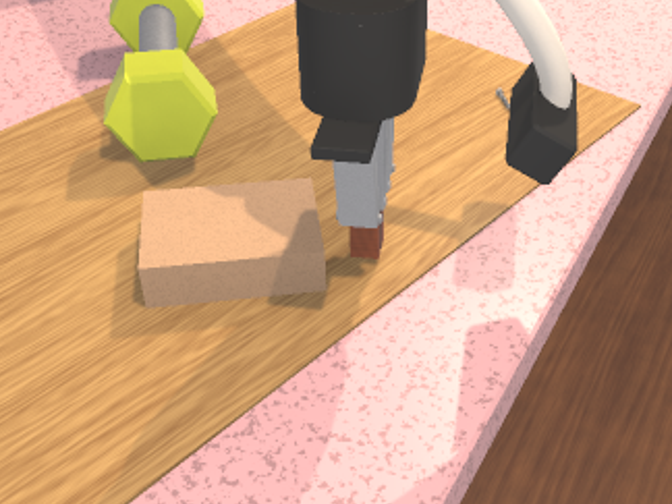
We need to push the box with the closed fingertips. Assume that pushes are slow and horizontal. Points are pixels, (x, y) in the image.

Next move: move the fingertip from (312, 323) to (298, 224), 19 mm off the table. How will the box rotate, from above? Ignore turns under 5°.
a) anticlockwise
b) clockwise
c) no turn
a
